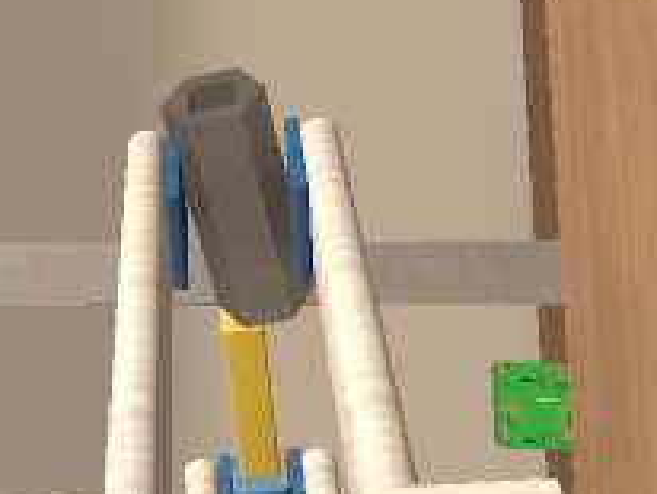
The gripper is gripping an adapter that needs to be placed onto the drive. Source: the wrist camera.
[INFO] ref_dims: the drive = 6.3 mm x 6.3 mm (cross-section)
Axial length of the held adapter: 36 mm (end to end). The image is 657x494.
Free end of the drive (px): (241, 313)
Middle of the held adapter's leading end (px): (266, 297)
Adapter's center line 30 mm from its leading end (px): (221, 132)
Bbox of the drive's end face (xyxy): [223, 301, 259, 325]
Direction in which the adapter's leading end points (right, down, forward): [0.25, 0.84, 0.47]
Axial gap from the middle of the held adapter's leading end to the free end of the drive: 4 mm
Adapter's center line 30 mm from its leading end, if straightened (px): (246, 122)
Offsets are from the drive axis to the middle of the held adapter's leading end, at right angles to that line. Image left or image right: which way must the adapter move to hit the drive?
Image left
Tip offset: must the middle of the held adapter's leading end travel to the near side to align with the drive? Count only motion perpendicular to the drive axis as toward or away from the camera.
No
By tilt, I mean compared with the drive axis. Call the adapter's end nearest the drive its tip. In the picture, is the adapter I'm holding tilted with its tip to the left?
No
